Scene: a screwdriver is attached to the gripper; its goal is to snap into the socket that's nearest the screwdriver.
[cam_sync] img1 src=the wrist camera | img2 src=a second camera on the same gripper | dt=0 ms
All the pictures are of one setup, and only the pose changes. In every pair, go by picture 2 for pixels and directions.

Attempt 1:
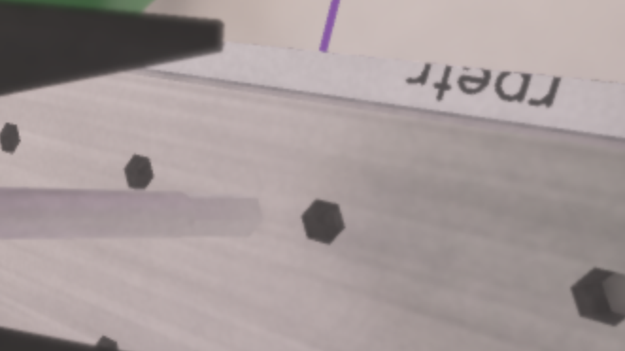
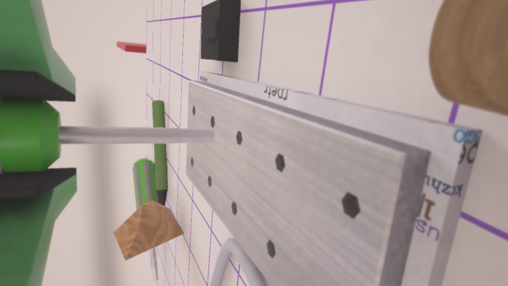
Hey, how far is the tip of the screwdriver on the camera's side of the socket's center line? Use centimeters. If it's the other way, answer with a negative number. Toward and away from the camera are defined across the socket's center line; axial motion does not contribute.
-0.31
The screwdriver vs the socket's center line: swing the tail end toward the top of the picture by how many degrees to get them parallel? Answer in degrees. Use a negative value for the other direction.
-2.1
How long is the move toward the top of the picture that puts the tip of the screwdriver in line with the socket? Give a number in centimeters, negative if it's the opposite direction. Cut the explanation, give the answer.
-0.09
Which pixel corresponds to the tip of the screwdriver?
(212, 135)
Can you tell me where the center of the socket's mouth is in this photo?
(239, 138)
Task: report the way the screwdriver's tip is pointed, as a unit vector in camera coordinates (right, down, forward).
[0.87, 0.00, 0.48]

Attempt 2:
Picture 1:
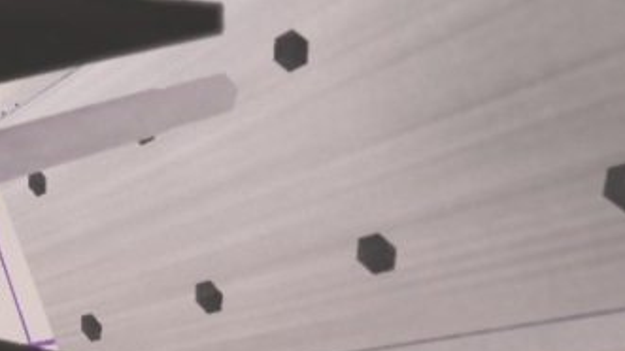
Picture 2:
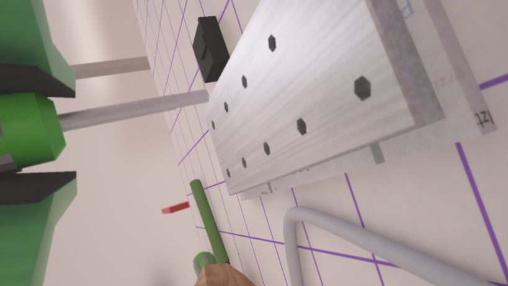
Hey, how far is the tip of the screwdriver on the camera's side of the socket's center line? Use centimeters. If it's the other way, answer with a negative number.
0.27
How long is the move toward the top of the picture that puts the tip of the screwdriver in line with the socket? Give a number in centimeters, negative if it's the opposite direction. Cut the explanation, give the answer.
0.22
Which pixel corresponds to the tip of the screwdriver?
(206, 95)
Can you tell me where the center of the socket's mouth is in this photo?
(244, 81)
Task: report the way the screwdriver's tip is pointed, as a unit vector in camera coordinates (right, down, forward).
[0.82, -0.25, 0.51]

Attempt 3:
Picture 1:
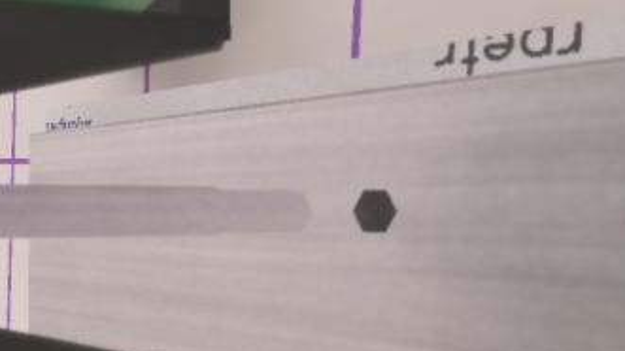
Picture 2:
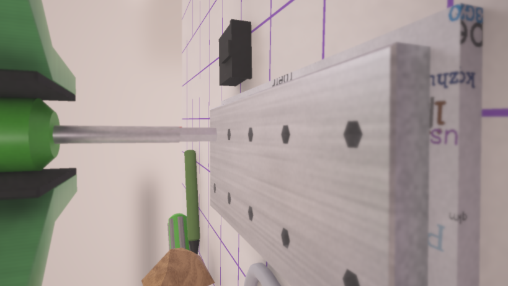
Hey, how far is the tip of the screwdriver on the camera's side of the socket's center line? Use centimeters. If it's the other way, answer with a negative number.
0.00
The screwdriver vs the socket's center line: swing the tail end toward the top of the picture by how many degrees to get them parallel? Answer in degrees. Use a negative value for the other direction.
0.0
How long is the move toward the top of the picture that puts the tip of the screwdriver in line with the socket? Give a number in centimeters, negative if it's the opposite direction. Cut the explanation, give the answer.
0.00
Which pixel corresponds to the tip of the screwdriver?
(215, 134)
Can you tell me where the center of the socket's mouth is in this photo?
(250, 134)
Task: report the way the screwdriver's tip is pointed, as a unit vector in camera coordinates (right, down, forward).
[0.93, -0.01, 0.36]

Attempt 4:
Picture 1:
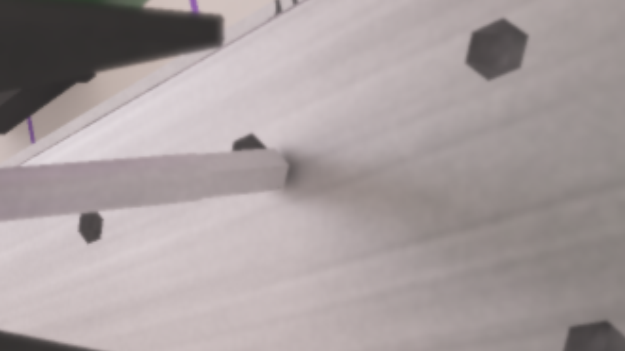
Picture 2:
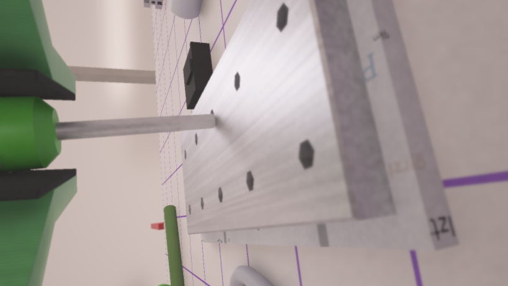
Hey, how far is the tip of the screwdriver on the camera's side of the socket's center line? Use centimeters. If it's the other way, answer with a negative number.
0.29
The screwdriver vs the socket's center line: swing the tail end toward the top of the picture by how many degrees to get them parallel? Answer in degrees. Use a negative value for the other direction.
3.4
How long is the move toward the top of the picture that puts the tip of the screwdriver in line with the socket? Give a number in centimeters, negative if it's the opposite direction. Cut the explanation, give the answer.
0.13
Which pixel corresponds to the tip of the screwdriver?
(214, 121)
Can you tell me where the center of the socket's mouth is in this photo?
(212, 116)
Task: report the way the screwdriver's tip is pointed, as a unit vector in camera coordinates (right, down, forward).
[0.90, -0.09, 0.42]

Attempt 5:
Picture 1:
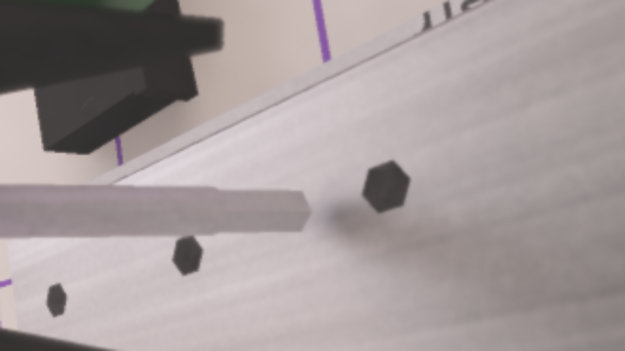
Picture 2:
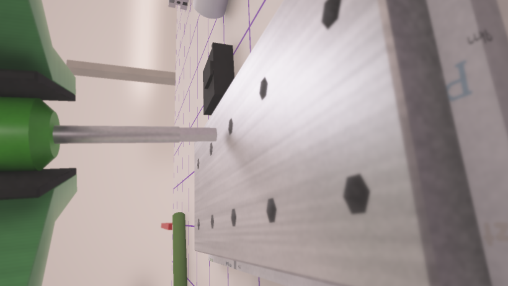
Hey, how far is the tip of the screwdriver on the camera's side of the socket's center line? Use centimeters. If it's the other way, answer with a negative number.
-0.73
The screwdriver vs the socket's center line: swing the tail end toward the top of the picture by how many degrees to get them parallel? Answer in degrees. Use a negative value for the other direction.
2.9
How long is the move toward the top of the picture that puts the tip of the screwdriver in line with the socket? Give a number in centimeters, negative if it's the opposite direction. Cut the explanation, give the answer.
0.24
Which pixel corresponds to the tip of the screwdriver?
(215, 134)
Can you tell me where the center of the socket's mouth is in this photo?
(230, 126)
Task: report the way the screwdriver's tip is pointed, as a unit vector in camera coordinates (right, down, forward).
[0.93, -0.01, 0.36]

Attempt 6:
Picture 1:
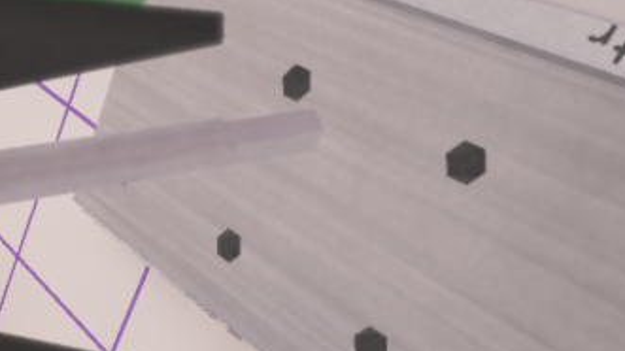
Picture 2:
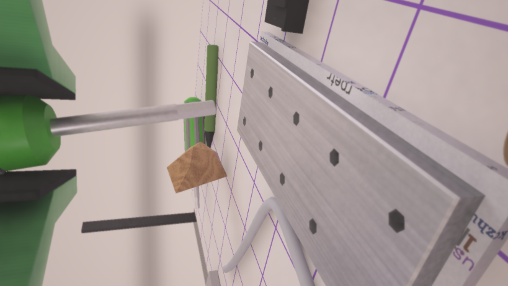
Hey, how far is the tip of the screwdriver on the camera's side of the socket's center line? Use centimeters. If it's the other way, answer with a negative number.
0.40
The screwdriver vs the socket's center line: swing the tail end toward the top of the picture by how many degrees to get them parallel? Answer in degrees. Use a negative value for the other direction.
8.9
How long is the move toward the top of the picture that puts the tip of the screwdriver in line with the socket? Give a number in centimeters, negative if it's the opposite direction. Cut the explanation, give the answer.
-0.27
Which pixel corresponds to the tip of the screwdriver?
(214, 107)
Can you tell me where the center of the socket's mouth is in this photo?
(296, 118)
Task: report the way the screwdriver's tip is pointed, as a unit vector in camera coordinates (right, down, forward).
[0.94, -0.16, 0.31]
